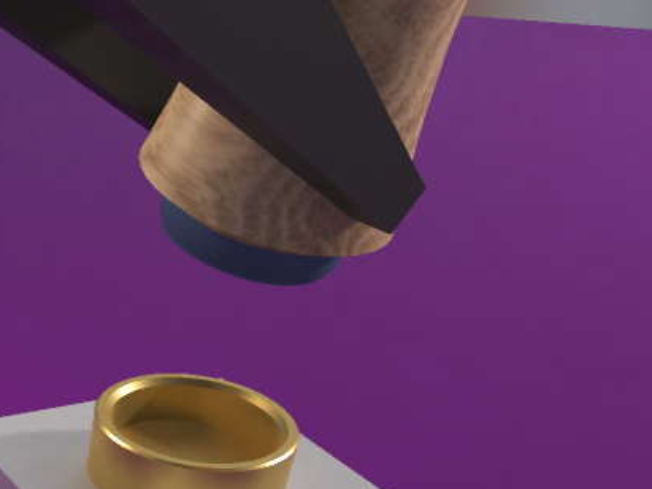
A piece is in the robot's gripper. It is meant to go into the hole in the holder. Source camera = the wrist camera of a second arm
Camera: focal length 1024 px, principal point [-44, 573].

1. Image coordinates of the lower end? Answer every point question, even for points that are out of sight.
[245, 238]
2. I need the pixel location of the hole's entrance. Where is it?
[196, 417]
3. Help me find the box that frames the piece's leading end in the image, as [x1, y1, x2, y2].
[161, 196, 329, 285]
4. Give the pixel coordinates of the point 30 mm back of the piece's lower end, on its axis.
[334, 22]
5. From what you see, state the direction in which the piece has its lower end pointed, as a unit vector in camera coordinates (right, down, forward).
[-0.18, 0.69, 0.70]
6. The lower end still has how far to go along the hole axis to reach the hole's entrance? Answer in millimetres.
29.2 mm
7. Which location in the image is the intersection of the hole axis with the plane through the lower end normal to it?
[232, 240]
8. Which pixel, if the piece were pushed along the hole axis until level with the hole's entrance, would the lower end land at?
[207, 415]
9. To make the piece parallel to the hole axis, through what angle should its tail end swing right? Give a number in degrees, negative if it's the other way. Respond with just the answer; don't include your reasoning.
-10
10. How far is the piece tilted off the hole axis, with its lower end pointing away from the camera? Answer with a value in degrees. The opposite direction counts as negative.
6
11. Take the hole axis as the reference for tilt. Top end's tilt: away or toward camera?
toward
